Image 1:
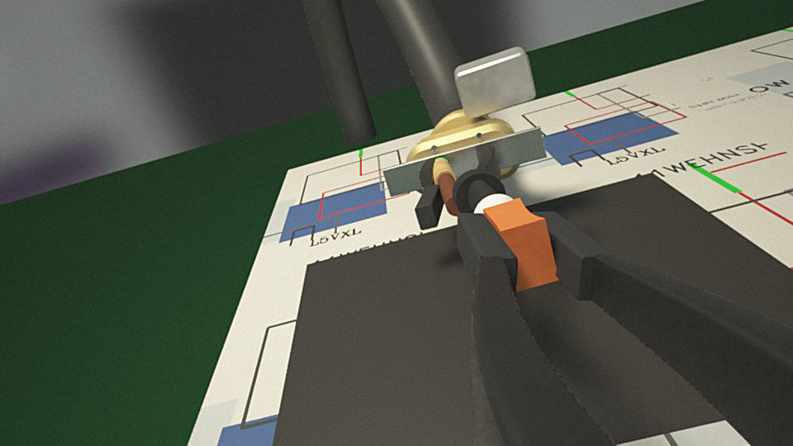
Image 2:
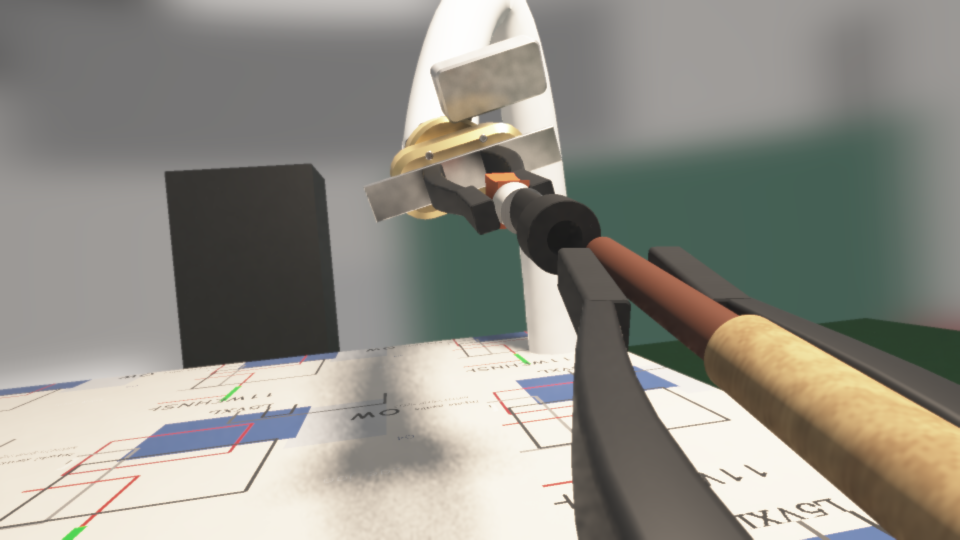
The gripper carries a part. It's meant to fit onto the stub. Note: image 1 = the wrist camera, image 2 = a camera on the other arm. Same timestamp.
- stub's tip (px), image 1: (456, 206)
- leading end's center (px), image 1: (475, 192)
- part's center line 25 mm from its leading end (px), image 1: (486, 205)
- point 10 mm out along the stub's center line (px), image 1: (459, 211)
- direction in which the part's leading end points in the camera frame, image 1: [0.00, -0.25, 0.97]
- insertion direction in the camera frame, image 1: [0.03, -0.25, 0.97]
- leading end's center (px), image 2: (564, 238)
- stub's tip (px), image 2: (601, 254)
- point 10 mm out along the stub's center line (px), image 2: (589, 245)
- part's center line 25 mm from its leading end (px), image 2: (539, 221)
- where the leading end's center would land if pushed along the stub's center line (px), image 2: (567, 240)
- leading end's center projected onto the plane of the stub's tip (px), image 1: (475, 191)

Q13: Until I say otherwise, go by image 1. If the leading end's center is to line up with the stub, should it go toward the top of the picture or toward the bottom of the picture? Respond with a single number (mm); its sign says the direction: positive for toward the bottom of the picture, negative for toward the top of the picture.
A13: 7

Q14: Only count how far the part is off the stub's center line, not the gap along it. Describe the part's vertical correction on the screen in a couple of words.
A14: Move it down

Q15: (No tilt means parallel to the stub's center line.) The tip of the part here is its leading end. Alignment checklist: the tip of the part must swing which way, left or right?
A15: right

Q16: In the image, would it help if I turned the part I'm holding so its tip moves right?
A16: Yes

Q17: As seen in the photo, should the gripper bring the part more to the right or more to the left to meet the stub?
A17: It should bring it more to the left.

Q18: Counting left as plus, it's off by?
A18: -8 mm
